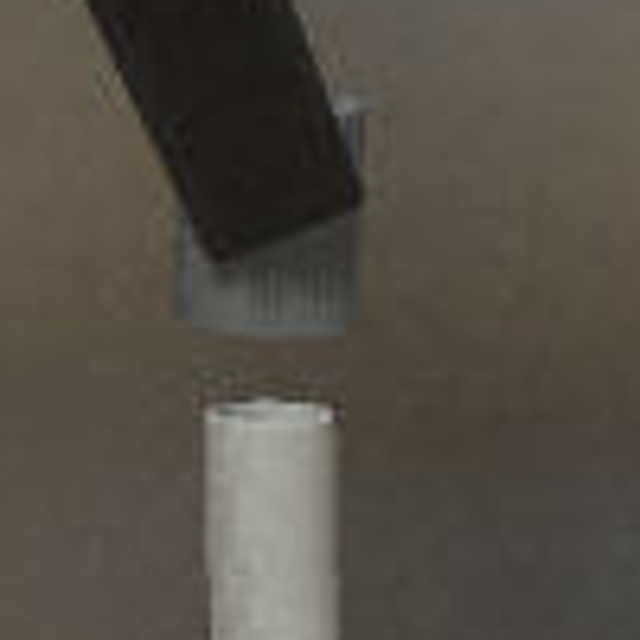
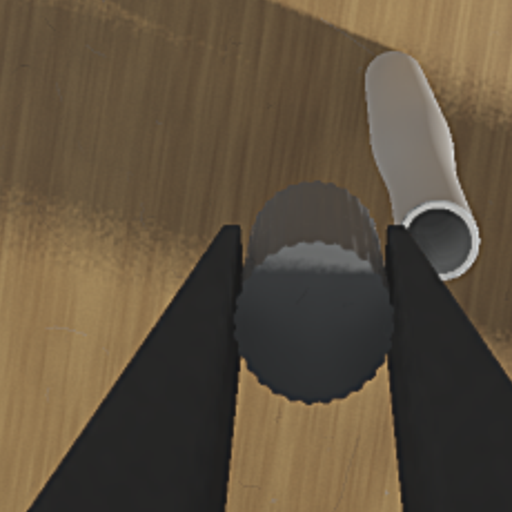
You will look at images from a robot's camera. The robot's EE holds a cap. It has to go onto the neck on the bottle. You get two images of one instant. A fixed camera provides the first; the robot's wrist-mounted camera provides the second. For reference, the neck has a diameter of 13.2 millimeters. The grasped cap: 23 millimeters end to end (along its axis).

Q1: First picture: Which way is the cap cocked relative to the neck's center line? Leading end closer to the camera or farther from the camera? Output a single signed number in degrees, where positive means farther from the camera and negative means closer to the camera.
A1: 2
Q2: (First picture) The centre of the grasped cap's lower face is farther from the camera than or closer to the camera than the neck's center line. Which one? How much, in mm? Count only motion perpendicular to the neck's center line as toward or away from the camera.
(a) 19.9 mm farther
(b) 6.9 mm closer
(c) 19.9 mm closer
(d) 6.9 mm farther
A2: a
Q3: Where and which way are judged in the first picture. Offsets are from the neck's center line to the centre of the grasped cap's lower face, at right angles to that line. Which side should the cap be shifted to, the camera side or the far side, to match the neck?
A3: The camera side, 19.9 mm.
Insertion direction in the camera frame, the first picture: [0.02, 1.00, 0.00]
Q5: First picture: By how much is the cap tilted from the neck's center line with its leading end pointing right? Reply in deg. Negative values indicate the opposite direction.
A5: -2
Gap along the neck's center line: 6.6 mm
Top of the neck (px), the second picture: (438,241)
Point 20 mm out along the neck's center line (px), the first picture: (265,221)
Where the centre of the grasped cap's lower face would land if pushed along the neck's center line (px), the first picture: (266,377)
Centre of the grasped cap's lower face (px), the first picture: (265,316)
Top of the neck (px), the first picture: (269,412)
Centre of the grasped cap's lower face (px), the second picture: (313,245)
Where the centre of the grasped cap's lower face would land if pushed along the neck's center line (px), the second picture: (315,227)
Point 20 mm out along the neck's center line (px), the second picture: (456,306)
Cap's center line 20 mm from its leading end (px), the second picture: (313,309)
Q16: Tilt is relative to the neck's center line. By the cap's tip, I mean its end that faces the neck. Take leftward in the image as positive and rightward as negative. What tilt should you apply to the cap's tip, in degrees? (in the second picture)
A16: -3°
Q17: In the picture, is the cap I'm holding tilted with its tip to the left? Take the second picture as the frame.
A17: Yes
